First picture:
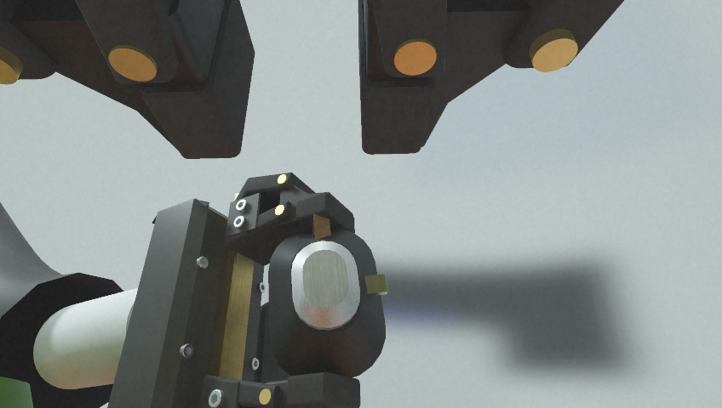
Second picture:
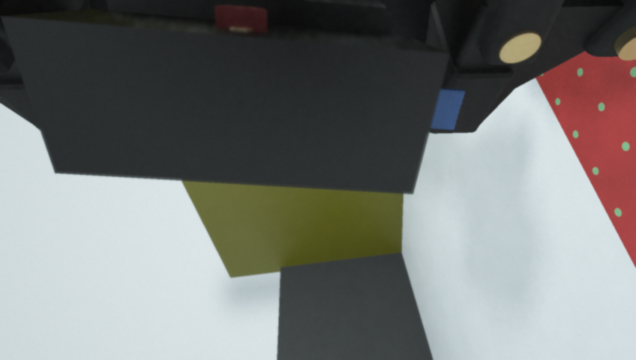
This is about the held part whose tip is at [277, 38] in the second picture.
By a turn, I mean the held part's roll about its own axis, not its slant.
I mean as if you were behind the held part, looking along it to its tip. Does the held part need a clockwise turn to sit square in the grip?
No
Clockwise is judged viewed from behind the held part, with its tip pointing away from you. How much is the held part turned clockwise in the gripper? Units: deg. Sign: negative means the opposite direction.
5.7
